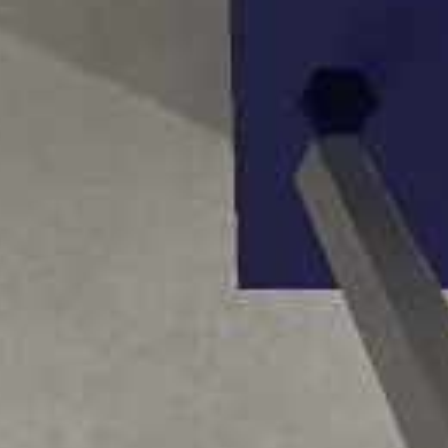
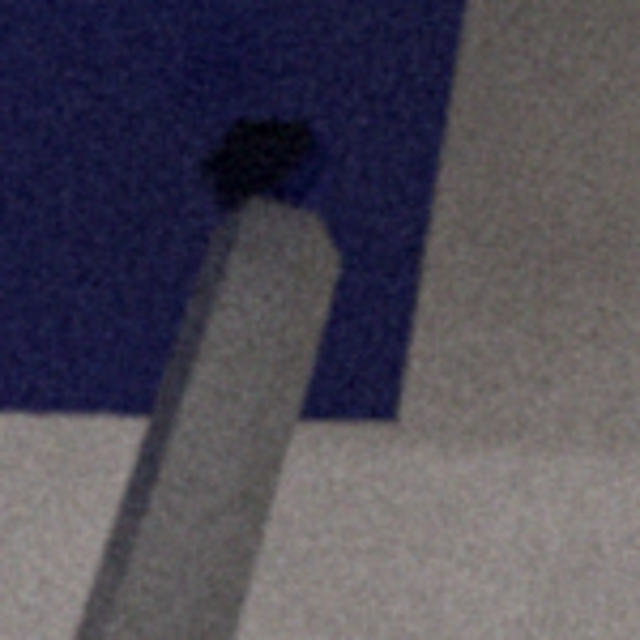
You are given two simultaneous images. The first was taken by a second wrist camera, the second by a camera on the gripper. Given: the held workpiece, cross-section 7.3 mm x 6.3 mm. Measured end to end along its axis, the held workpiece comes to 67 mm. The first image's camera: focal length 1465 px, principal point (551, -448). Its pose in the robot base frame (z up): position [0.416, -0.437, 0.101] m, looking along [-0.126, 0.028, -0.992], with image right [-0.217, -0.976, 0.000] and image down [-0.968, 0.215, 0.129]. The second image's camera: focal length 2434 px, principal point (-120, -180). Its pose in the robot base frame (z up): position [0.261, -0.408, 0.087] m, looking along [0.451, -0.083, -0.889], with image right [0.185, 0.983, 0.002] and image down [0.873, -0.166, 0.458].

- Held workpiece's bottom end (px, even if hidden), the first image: (332, 169)
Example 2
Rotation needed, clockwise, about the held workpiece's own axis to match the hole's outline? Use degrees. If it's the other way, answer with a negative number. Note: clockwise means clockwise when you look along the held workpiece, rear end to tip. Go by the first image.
0
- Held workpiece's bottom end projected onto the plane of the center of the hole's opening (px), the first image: (346, 119)
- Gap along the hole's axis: 9.0 mm
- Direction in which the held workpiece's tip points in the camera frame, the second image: [0.34, -0.53, 0.78]
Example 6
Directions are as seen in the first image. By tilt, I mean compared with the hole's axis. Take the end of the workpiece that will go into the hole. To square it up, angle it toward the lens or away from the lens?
Toward the lens
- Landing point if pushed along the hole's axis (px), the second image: (256, 150)
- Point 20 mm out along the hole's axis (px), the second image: (321, 393)
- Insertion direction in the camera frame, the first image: [0.00, -0.13, 0.99]
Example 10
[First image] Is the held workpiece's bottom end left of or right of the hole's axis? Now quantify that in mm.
Right, 1.2 mm
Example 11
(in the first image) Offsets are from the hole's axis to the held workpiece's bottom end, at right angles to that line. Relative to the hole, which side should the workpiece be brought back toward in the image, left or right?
Left
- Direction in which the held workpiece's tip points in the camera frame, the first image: [-0.33, 0.00, 0.94]
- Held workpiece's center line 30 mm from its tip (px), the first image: (411, 333)
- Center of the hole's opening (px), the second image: (267, 172)
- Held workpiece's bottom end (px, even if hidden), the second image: (278, 241)
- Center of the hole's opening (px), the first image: (337, 104)
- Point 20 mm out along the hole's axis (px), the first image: (303, 223)
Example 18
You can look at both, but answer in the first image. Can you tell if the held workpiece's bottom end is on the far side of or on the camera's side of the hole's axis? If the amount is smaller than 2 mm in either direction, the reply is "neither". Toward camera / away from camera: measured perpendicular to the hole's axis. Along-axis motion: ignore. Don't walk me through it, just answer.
neither
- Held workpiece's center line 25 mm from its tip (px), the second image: (172, 578)
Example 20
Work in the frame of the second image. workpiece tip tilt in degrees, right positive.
21
